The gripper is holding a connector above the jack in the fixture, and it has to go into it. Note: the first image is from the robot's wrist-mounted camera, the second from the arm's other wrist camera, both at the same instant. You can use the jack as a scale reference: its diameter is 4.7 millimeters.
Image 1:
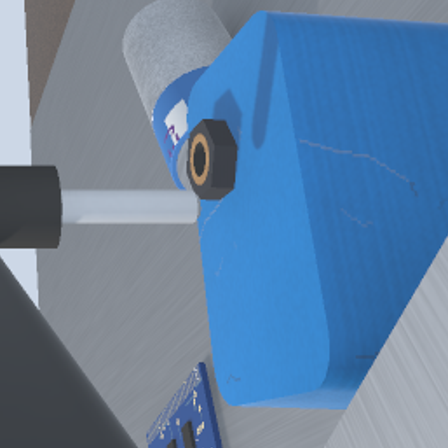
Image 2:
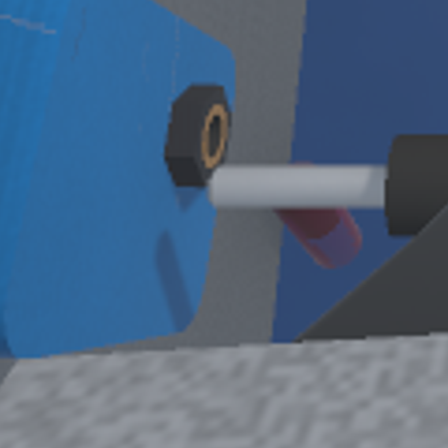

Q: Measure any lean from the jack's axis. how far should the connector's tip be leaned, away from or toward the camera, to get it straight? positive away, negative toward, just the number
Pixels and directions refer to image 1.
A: +2°
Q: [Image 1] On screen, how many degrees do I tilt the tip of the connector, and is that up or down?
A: 3°, down
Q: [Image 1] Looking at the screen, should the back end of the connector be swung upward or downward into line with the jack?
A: upward
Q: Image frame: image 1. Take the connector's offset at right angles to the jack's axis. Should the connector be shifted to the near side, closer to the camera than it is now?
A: No
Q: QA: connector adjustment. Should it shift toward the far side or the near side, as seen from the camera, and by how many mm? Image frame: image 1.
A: Far side, 8.2 mm
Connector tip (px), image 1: (197, 206)
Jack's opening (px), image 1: (199, 159)
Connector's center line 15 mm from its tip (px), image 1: (78, 206)
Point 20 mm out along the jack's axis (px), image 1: (55, 151)
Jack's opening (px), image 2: (214, 135)
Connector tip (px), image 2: (211, 187)
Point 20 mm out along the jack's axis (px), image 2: (401, 145)
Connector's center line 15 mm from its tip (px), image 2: (365, 186)
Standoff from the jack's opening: 3.4 mm
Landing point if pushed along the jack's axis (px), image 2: (176, 185)
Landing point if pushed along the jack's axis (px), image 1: (223, 207)
